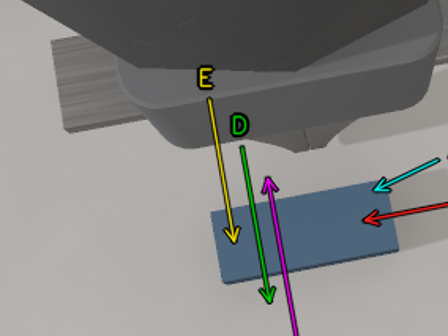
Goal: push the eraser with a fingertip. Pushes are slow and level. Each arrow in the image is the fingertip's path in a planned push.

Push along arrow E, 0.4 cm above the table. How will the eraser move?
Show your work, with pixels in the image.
The push goes from (209, 99) to (234, 241).
In the image, it goes mostly down.
The center of mass is at (305, 232).
The push's line passes left of the center of mass.
Pushing down, left of the center of mass, turns it counterclockwise.
Answer: It slides, and turns counterclockwise by about 25° (seen from above).
